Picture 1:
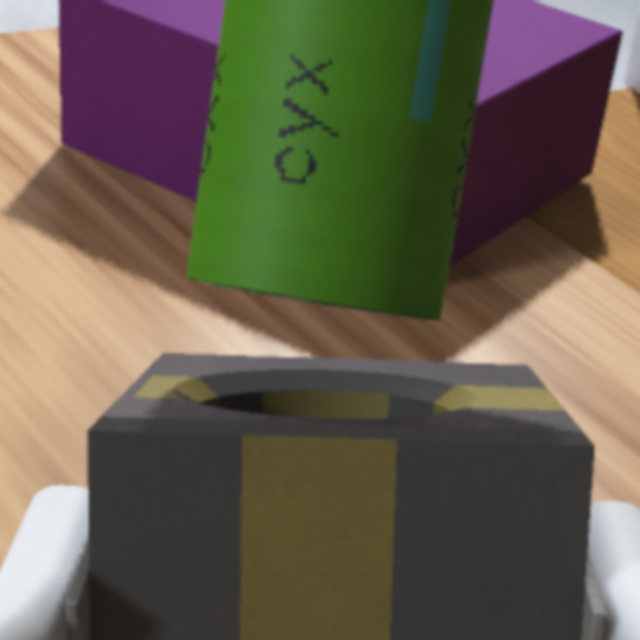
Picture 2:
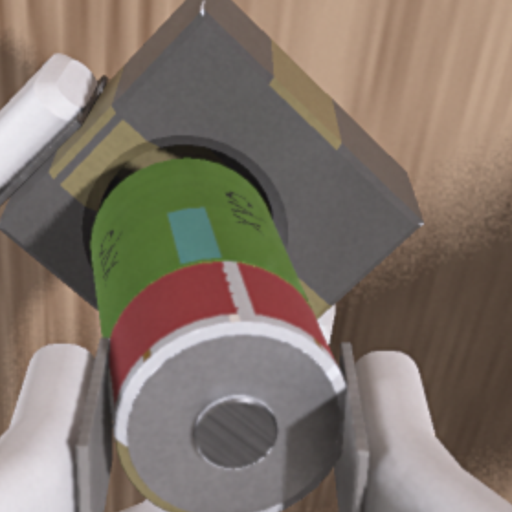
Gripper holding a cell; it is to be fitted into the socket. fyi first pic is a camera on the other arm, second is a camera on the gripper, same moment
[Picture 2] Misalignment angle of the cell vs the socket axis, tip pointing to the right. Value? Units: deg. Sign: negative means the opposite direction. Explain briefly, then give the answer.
Tip at (183, 244)
50 mm back along its center line: (235, 429)
If it were straight, that would be at (163, 420)
The difference has a component of 72.0 px to the right
At about 9.26 px/mm, that's 72.0 / 9.26 = 7.8 mm
Its back end leans asin(7.8 / 50) = 9° that way, so its tip points to the left
Final answer: -9
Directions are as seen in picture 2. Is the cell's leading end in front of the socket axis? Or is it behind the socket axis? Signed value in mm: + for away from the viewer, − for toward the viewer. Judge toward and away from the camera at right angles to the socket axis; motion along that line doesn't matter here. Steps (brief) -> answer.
Picture 2: tip at (183, 244), socket at (185, 234)
Picture 1: tip at (313, 301), socket at (325, 391)
Let g be the gap along the axis, d the offset away from picture 2's camera, and s the offset to the right in picture 2
s ≈ -0.2 mm
In picture 2 it looks 1.4 mm out along the axis: 0.38 g + 0.93 d = 1.4
In picture 1 it looks 9.1 mm out along the axis: 0.99 g - 0.13 d + 0.09 s = 9.1
Solving: g = 8.9 mm, d = -2.1 mm
Final answer: -2.1
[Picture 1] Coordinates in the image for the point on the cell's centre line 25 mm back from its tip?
(352, 49)
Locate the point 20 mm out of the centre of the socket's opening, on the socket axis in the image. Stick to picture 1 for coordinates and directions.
(330, 190)
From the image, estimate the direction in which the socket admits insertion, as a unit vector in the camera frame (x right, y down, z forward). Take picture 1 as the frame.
[-0.04, 0.97, 0.24]
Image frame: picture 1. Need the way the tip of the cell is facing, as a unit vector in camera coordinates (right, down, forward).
[-0.16, 0.97, 0.15]
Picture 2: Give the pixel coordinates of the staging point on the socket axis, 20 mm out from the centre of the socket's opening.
(179, 289)
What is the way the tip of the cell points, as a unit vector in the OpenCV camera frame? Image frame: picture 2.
[-0.18, -0.48, 0.86]
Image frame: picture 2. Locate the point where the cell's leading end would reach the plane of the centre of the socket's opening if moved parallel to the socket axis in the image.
(185, 221)
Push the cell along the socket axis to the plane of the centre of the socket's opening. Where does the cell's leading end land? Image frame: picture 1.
(311, 388)
